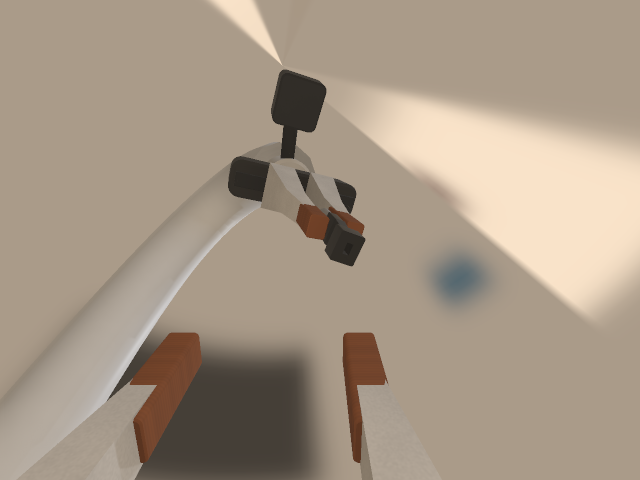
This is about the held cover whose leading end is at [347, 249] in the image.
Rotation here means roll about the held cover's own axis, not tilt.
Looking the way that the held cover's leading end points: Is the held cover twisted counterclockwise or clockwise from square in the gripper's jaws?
counterclockwise
